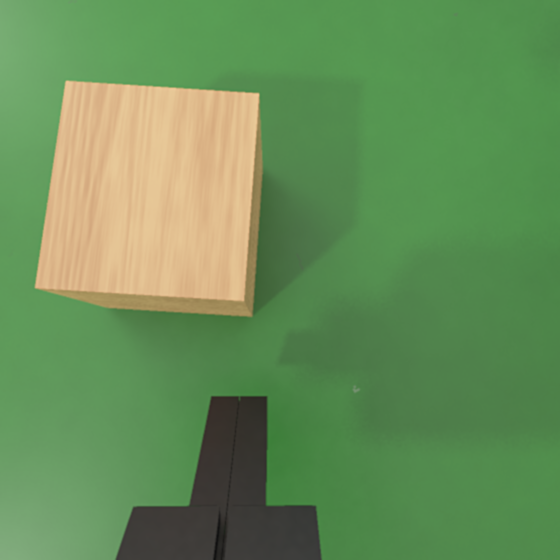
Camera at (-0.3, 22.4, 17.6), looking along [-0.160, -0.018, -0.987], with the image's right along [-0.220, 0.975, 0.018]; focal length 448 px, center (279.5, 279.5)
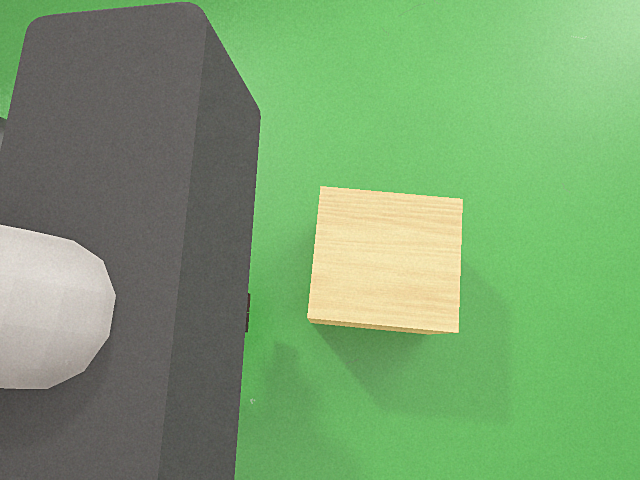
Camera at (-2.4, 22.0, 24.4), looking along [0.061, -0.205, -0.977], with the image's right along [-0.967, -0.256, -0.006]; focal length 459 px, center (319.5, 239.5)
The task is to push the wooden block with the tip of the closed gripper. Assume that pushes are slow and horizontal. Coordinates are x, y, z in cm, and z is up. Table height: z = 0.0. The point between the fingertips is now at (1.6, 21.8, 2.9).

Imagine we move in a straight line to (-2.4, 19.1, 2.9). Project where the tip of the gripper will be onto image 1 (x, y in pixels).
(189, 269)

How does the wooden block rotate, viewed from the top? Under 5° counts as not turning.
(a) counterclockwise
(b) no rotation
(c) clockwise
b
